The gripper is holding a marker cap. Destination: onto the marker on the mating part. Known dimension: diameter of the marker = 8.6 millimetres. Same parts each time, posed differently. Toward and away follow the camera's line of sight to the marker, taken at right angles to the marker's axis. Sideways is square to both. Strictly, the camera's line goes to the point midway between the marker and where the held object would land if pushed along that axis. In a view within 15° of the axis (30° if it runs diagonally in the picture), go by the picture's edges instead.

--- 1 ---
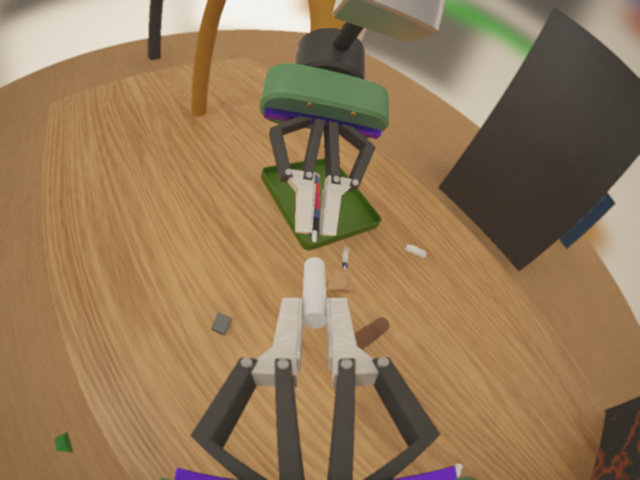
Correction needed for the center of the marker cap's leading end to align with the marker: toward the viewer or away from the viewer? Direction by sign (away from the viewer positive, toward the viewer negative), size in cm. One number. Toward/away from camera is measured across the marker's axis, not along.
0.00
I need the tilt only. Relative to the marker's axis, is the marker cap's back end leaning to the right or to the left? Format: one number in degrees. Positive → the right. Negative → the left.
0.0

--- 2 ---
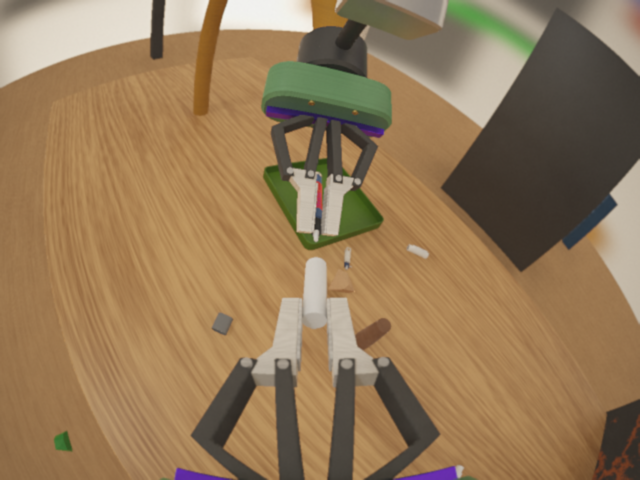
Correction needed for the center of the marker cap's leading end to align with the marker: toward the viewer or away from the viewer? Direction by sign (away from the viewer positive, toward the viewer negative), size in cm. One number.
-0.14
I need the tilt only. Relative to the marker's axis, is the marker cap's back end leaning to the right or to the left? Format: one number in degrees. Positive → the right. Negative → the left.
-1.0

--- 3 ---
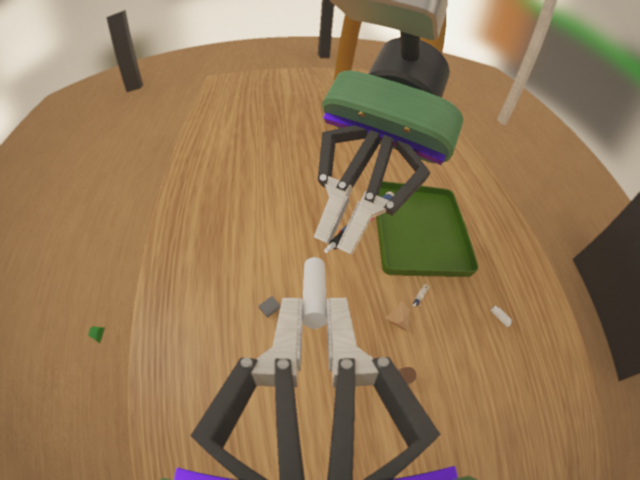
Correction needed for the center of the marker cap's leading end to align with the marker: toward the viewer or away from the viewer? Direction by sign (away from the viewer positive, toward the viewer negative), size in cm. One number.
0.36
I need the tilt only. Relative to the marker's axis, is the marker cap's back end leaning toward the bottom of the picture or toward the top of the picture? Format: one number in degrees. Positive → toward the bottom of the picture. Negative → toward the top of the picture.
28.3

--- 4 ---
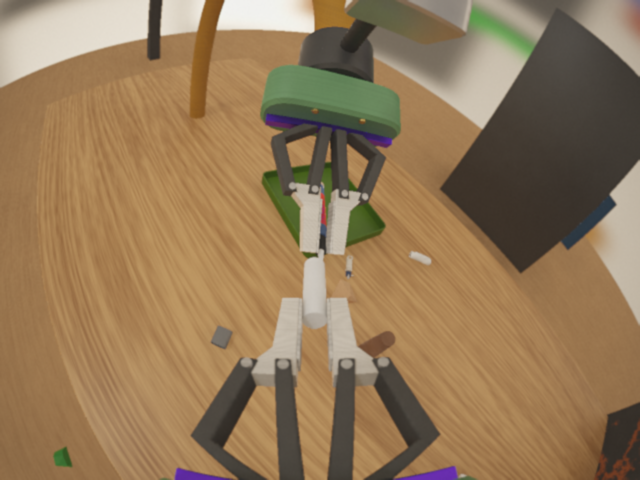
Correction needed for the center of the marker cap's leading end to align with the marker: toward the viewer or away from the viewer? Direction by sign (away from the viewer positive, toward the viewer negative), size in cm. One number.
0.28
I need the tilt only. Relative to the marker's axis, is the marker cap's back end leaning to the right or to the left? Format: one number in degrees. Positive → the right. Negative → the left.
0.0

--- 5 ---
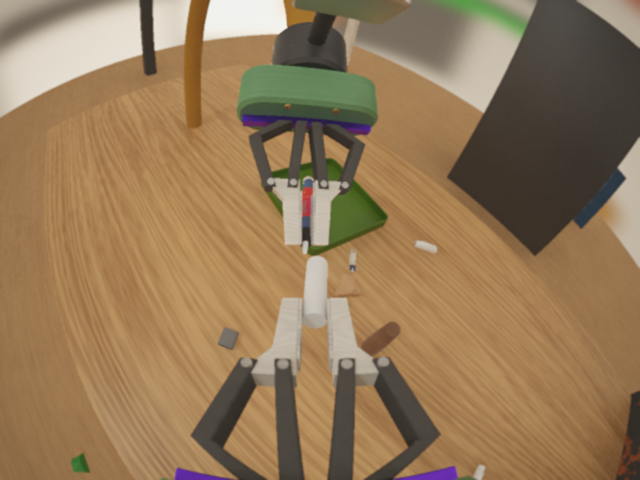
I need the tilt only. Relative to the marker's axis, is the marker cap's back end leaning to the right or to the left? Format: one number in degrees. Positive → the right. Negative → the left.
-2.4

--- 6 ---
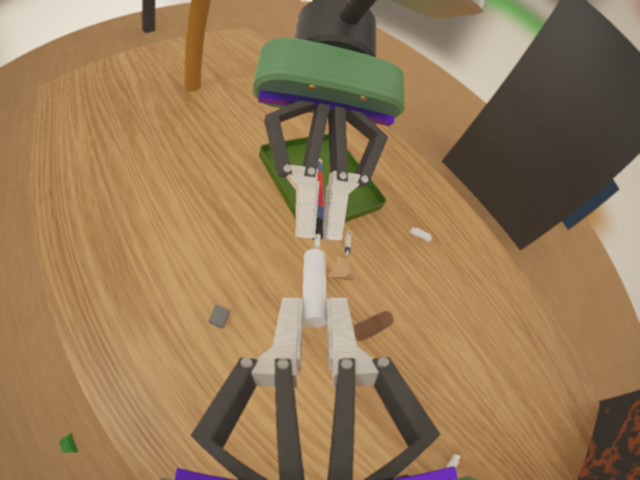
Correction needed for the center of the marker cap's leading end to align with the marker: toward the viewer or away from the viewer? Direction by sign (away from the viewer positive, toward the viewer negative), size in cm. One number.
0.01
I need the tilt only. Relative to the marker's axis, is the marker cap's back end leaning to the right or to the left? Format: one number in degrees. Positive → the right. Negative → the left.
-0.1

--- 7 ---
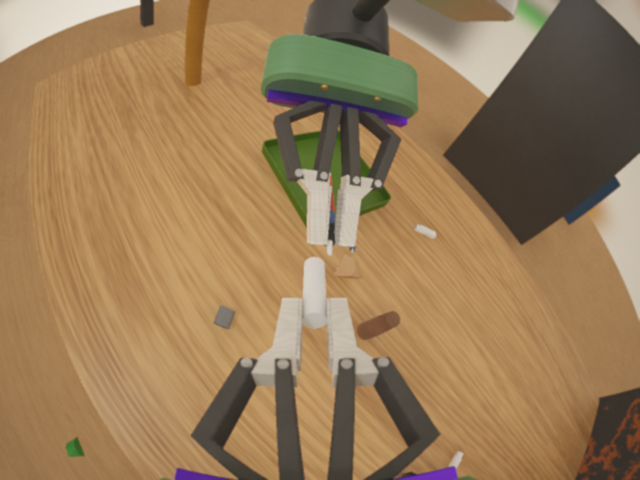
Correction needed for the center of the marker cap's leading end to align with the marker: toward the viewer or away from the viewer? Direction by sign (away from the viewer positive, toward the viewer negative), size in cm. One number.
-0.73
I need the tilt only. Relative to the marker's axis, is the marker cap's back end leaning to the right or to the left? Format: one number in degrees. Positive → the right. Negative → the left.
0.3

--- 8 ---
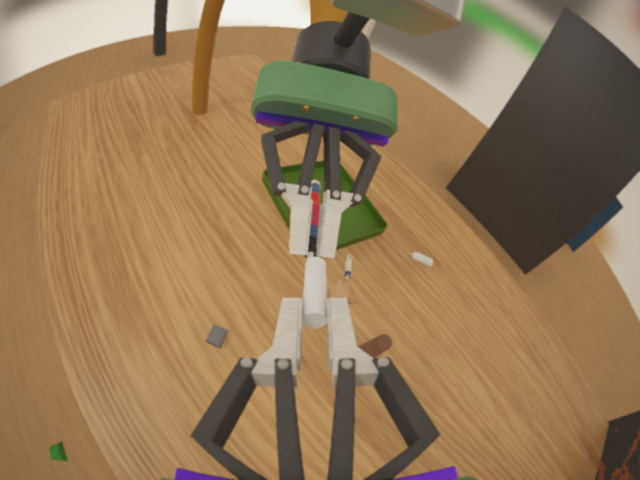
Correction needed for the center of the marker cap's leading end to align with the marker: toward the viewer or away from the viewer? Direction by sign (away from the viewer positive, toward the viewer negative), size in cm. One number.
0.15
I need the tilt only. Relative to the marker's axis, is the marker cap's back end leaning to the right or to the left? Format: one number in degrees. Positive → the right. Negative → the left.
0.2
